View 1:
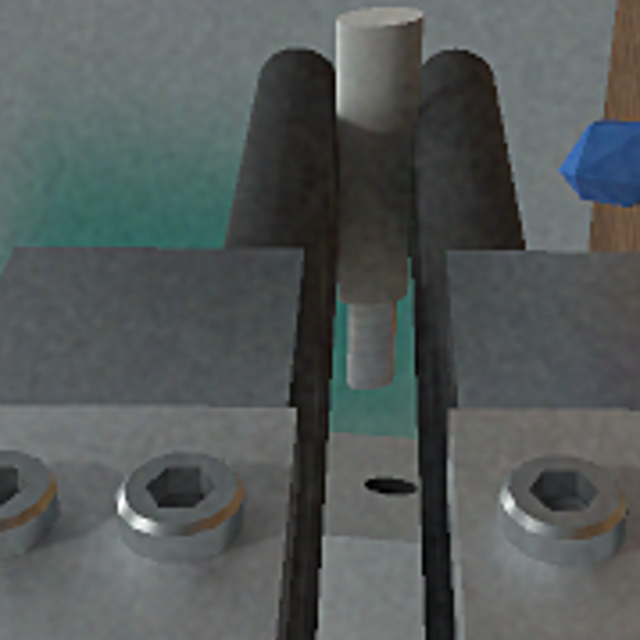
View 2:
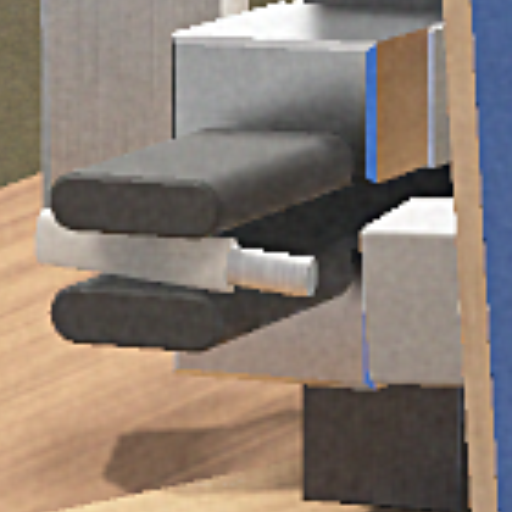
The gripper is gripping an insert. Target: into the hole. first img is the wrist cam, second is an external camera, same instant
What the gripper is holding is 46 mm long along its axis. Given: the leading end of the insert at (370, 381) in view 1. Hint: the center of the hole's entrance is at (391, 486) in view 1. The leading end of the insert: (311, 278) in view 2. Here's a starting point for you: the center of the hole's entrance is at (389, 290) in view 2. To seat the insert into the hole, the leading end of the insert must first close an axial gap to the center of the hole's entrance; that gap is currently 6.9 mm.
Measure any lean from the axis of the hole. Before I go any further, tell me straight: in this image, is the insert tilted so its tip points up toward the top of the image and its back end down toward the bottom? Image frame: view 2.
No
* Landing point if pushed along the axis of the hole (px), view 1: (367, 444)
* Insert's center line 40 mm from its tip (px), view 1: (378, 73)
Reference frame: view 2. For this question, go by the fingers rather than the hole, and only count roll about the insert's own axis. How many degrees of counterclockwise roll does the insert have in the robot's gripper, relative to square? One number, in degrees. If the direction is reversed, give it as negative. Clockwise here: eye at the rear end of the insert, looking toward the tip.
7
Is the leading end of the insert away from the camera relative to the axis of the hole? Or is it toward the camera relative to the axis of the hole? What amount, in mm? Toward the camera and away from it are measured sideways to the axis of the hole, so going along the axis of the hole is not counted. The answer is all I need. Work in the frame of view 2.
Toward, 6.3 mm
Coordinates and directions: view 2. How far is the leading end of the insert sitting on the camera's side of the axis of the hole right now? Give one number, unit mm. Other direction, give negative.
6.3
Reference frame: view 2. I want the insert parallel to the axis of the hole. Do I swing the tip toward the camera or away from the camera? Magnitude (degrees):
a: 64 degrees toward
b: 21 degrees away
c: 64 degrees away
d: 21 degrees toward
b
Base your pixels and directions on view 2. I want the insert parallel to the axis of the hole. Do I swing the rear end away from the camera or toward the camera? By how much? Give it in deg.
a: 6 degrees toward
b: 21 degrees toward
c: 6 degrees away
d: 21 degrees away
b
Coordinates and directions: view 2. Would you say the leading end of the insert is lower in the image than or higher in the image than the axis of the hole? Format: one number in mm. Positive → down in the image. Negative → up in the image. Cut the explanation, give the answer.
-1.1
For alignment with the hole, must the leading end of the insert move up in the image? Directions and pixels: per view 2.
No
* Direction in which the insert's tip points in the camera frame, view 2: [0.61, 0.19, -0.77]
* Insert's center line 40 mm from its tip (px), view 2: (74, 241)
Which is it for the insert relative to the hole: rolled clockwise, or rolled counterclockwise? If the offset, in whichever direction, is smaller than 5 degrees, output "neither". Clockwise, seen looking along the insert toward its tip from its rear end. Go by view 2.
Counterclockwise
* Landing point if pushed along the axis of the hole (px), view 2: (368, 280)
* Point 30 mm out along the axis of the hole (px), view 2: (149, 282)
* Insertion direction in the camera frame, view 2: [0.86, 0.08, -0.51]
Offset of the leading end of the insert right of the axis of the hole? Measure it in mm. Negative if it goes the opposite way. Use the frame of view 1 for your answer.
-2.4
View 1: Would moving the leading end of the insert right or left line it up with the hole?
Right
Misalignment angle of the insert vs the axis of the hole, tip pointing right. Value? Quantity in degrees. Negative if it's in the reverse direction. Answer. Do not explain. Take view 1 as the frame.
1
